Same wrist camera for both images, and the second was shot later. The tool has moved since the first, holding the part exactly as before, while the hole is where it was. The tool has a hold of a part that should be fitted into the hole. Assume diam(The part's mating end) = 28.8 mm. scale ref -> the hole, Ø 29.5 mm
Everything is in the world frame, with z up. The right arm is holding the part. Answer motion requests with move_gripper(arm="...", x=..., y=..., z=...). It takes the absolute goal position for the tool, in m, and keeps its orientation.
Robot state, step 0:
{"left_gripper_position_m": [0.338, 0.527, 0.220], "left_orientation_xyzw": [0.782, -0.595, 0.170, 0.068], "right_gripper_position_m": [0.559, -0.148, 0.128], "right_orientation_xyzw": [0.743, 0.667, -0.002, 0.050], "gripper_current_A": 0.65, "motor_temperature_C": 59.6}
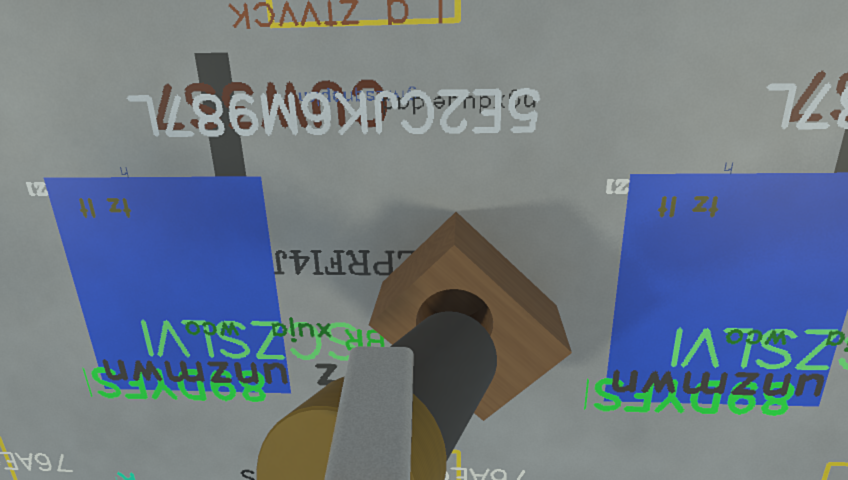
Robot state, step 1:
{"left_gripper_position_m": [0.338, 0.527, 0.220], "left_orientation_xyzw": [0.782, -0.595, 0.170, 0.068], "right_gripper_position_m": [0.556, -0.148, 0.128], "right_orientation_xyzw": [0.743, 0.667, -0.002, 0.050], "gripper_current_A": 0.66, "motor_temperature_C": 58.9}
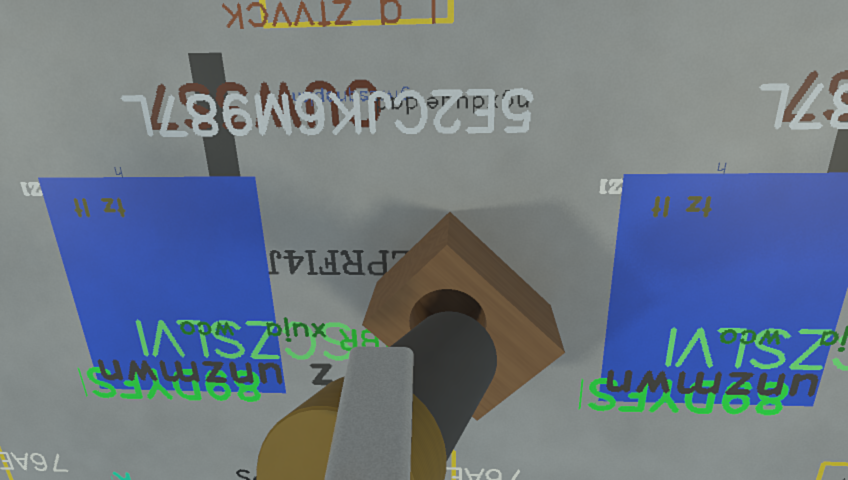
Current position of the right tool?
[0.556, -0.148, 0.128]

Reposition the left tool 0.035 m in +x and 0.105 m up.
move_gripper(arm="left", x=0.373, y=0.527, z=0.325)

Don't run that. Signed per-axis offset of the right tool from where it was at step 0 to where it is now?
[-0.003, 0.000, 0.000]
